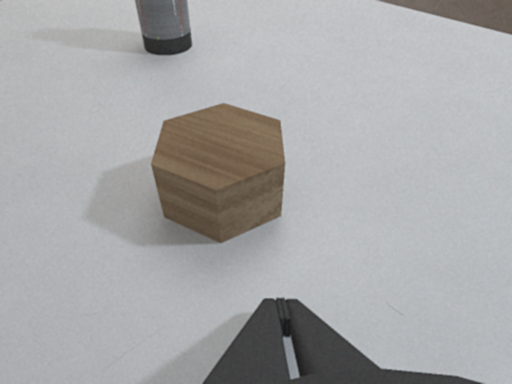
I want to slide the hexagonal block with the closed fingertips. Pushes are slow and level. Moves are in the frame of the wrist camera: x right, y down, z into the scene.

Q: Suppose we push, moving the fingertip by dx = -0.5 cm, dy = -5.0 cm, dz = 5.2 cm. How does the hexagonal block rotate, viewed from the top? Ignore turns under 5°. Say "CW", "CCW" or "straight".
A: CCW

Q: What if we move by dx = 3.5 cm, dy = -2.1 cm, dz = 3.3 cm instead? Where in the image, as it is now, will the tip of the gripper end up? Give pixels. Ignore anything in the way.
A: (345, 243)
